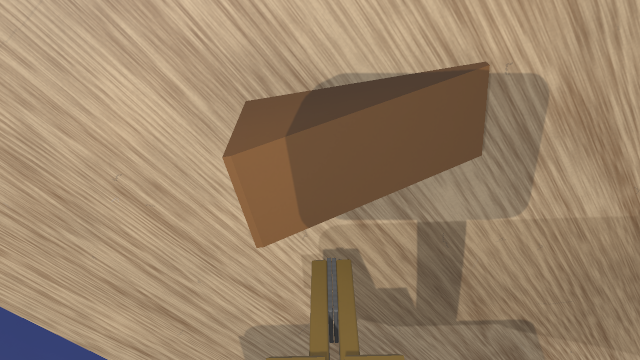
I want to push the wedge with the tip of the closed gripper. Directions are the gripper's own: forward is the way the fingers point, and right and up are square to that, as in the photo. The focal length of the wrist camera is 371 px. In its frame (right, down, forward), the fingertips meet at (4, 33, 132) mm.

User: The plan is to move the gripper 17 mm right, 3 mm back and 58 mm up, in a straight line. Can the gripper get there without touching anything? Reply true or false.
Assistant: false
